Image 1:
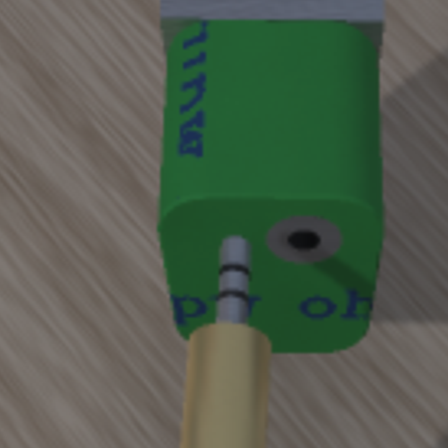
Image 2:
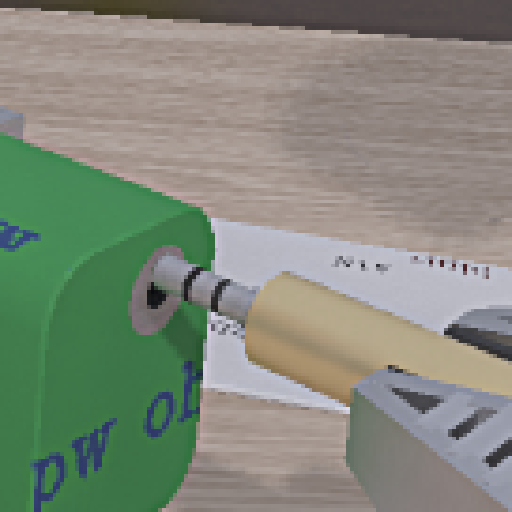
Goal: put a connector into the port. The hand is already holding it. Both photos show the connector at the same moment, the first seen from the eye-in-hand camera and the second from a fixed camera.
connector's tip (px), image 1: [236, 242]
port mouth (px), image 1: [304, 239]
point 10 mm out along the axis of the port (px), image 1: [304, 307]
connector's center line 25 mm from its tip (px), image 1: [224, 432]
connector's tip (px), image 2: [159, 269]
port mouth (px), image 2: [158, 290]
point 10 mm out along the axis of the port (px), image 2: [236, 322]
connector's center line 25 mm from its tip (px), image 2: [369, 359]
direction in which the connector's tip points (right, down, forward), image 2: [-0.76, -0.25, 0.60]
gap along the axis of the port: 5.7 mm
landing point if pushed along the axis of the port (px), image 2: [114, 251]
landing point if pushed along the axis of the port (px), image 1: [237, 202]

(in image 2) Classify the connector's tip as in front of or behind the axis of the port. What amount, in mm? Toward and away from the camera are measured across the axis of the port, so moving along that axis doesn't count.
in front, 10.7 mm

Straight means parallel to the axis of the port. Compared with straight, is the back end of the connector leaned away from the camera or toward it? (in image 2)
Toward the camera

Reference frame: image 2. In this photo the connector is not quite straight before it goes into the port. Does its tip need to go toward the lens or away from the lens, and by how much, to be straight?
Toward the lens, 2°

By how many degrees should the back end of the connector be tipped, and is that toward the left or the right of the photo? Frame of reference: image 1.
2°, toward the right.
